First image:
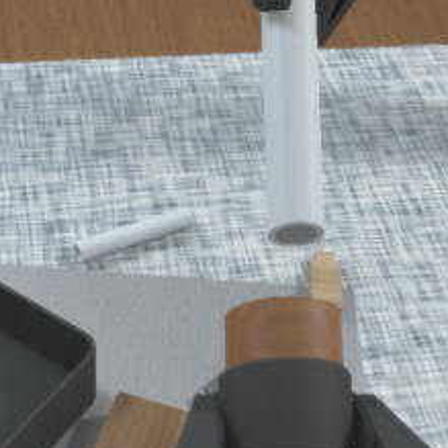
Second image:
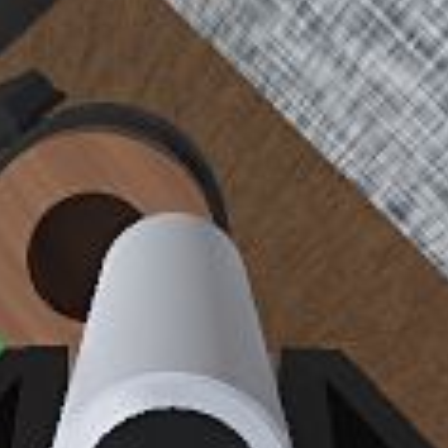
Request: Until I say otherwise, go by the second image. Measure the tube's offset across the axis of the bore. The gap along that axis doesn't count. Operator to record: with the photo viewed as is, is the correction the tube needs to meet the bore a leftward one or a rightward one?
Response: Leftward

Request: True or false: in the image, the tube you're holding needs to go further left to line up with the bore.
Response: True

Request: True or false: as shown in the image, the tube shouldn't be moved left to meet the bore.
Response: False
